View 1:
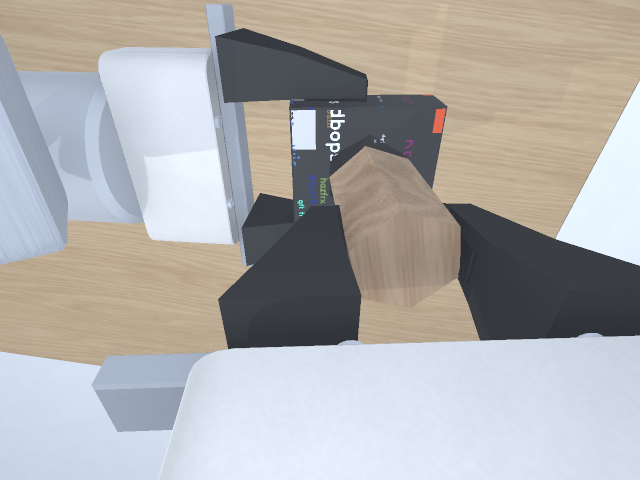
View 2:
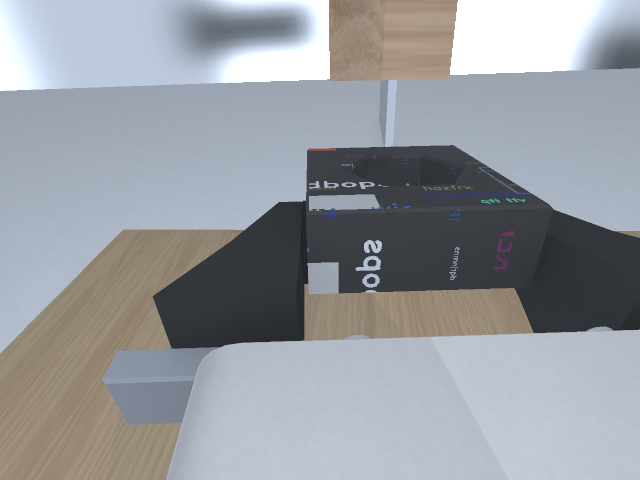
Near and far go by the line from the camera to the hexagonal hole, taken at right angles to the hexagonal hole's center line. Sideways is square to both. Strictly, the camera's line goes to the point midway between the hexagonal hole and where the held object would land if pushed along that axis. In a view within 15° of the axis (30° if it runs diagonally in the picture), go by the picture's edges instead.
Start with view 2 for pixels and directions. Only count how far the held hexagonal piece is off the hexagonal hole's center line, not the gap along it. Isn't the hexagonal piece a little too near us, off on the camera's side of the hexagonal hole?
Yes
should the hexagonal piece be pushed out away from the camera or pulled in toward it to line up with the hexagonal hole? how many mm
pushed out away from the camera, 3 mm
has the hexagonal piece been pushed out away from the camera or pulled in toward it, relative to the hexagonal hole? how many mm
pulled in toward the camera, 3 mm
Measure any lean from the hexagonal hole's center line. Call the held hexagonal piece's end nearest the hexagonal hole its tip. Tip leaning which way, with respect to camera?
Toward the camera.
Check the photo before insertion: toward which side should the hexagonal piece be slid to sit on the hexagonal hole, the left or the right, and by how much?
The right, 5 mm
